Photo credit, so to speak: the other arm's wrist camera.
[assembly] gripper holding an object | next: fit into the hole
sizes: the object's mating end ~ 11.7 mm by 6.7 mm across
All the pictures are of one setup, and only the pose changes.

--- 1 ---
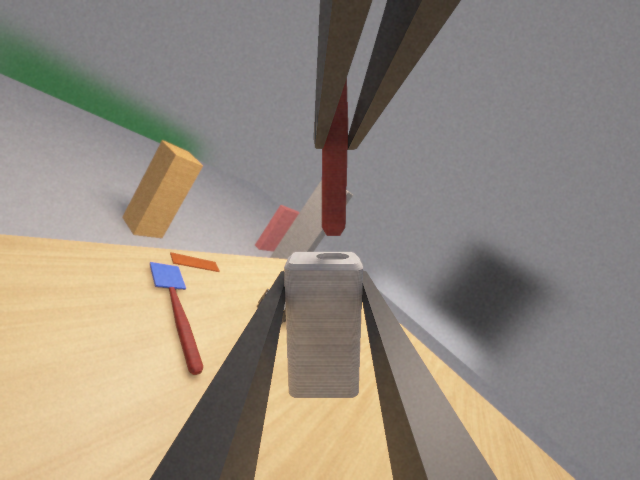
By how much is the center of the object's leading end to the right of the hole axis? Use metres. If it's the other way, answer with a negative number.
0.000
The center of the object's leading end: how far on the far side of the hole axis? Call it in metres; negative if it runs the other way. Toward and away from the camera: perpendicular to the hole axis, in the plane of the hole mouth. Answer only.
0.001
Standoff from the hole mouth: 0.010 m

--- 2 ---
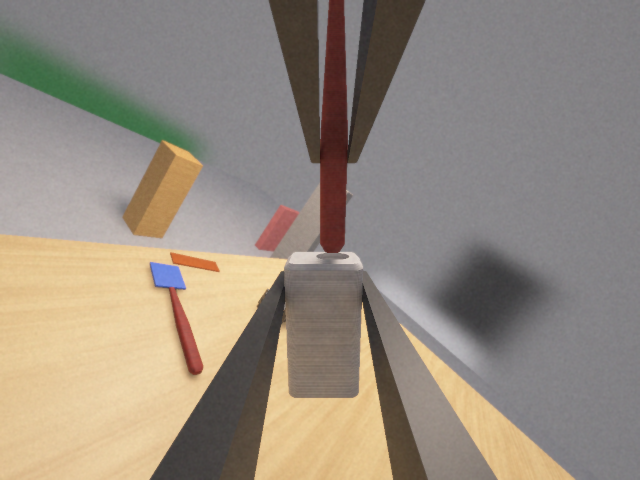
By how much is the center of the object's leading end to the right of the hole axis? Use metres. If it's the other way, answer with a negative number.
0.000
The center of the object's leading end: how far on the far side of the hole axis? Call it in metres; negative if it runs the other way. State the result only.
-0.005
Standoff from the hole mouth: 0.004 m

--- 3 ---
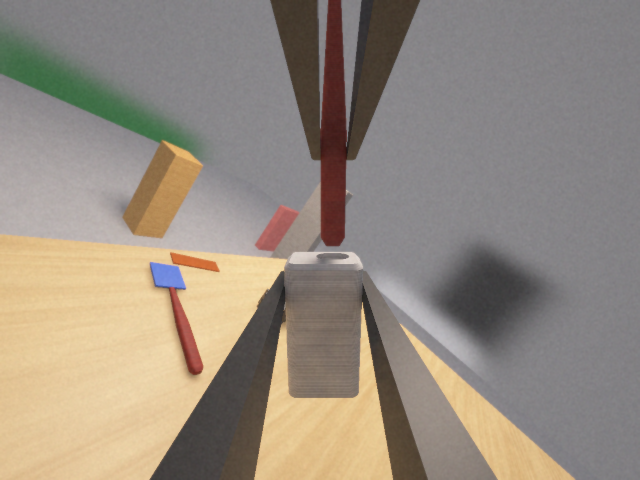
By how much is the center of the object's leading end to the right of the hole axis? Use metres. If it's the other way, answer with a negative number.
0.000
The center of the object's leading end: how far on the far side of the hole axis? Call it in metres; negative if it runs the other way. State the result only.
0.000
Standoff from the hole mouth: 0.005 m

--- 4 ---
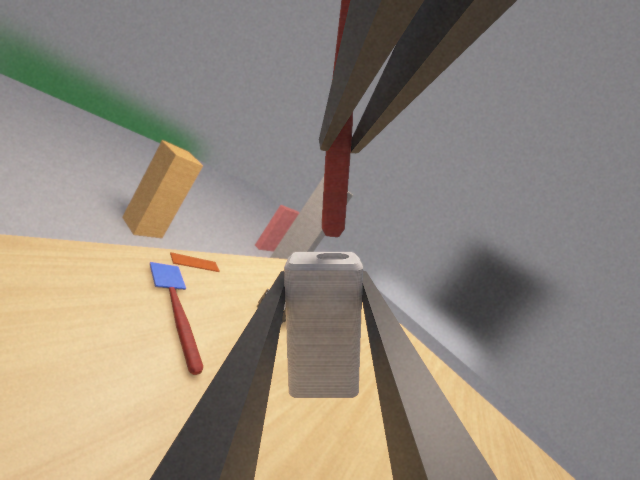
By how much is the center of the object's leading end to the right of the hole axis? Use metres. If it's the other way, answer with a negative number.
0.000
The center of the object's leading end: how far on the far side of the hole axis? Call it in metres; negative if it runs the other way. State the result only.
0.004
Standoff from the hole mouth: 0.009 m

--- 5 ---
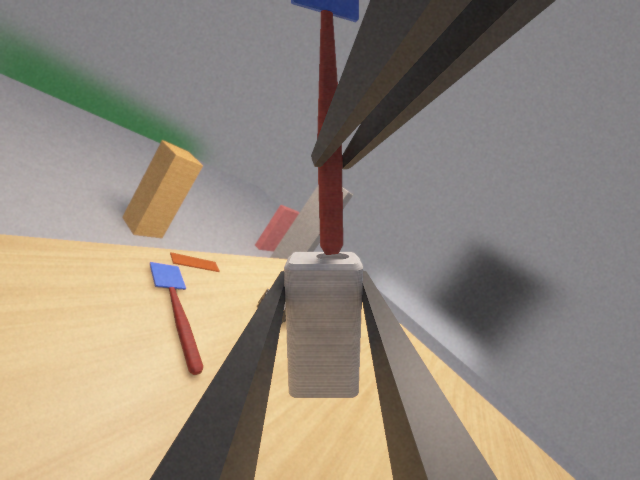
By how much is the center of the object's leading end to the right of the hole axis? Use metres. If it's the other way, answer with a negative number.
0.000
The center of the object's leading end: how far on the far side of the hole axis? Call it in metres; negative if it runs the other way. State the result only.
-0.002
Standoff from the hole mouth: 0.002 m

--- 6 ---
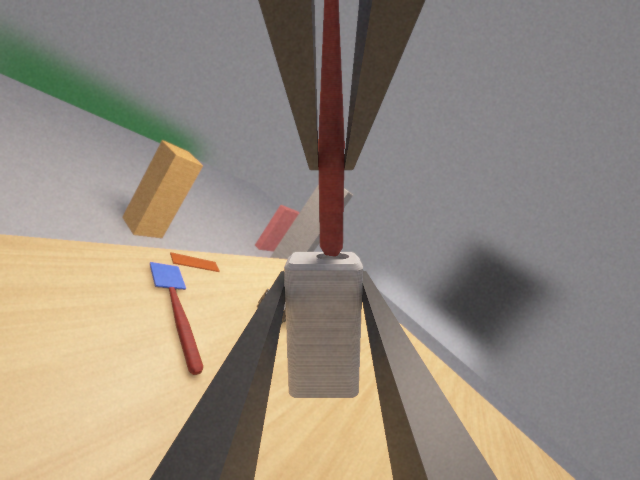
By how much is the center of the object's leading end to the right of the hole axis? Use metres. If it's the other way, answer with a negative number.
-0.001
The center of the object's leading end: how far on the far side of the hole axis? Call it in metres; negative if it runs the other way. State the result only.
0.000
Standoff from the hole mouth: 0.001 m

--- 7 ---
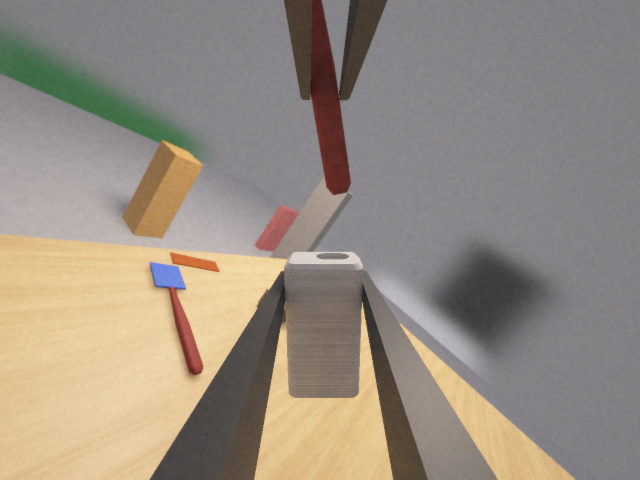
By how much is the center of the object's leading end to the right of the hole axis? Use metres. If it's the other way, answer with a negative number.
0.003
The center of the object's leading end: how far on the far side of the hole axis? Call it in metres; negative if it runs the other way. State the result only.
0.001
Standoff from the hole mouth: 0.030 m
